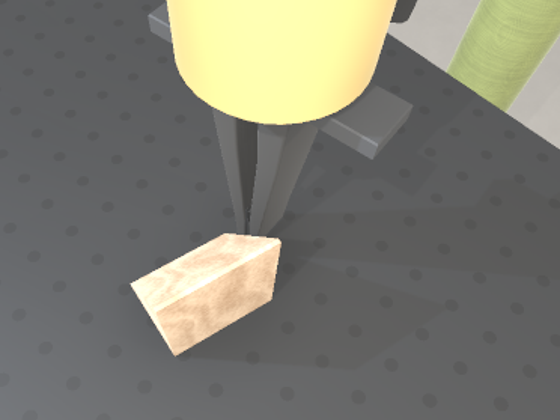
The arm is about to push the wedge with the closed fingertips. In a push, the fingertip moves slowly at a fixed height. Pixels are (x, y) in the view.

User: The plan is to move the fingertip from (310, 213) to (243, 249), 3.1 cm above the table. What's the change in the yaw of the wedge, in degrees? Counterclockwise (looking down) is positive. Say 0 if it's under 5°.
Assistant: 0
